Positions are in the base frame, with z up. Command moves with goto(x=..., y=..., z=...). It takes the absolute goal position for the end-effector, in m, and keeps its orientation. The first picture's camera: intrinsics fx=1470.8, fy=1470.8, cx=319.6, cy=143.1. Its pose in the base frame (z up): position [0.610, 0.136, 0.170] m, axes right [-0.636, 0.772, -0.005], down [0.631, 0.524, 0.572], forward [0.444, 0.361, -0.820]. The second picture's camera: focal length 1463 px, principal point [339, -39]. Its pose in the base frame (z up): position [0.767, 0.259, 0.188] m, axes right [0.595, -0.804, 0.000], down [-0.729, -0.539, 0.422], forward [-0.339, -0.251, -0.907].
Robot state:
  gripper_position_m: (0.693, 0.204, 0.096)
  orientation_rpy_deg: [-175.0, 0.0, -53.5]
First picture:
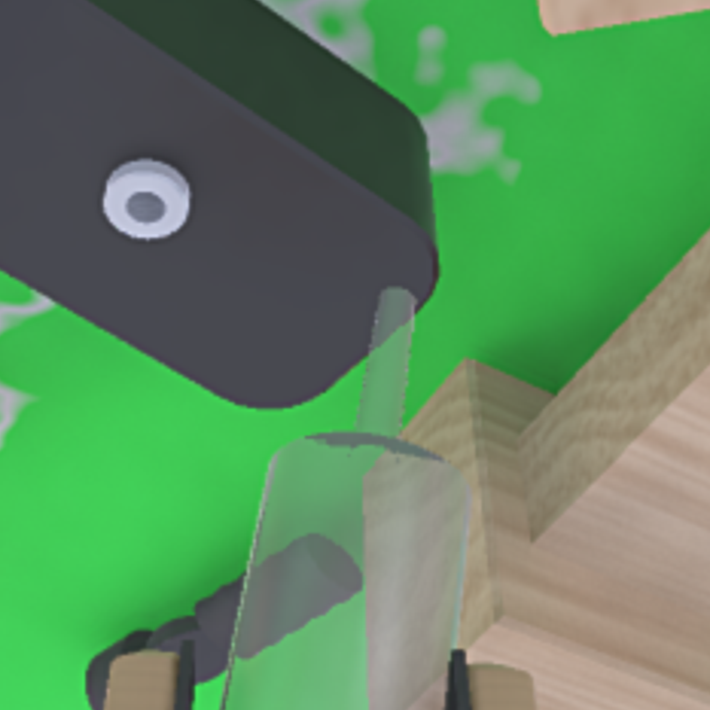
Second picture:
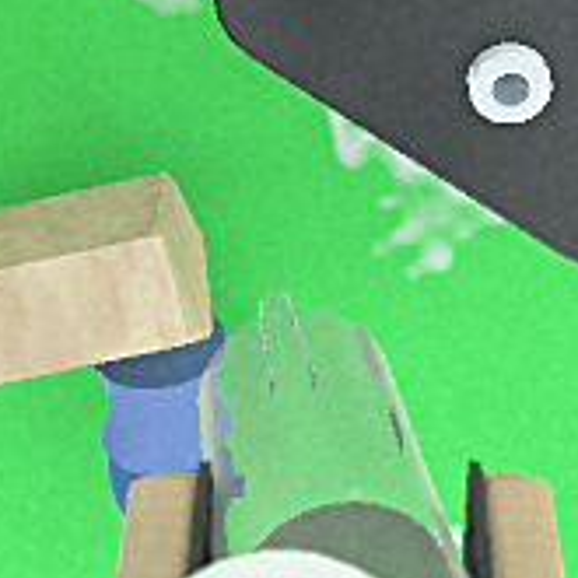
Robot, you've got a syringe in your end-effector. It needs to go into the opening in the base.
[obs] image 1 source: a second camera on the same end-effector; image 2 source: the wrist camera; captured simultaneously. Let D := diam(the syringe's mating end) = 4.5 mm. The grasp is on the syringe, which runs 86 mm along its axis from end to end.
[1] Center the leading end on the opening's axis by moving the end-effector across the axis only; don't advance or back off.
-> goto(x=0.719, y=0.188, z=0.096)
